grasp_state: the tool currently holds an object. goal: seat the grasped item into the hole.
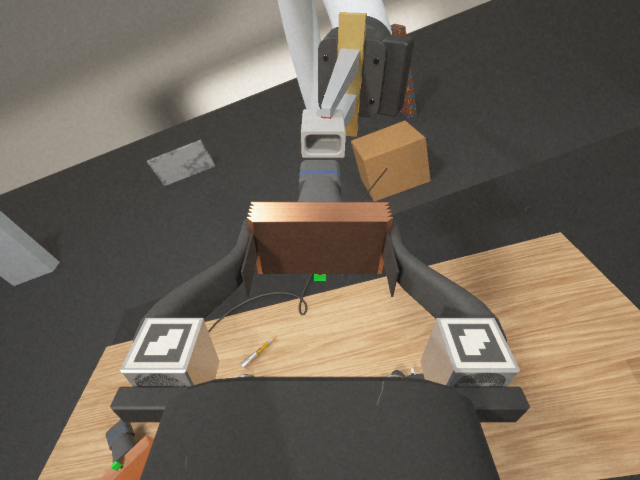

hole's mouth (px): [323, 144]
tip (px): [319, 169]
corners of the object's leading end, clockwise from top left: [301, 160], [338, 160], [337, 177], [301, 177]
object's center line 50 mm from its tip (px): [319, 227]
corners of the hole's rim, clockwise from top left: [305, 135], [341, 135], [340, 153], [305, 153]
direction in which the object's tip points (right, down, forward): [0.00, -0.70, 0.72]
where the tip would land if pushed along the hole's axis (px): [319, 144]
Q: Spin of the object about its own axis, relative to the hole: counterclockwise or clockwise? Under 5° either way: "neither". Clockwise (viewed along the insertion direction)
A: neither
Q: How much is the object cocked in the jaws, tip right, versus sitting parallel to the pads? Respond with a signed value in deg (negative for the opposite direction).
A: 0.0
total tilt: 0.0°
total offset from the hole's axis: 2.1 mm
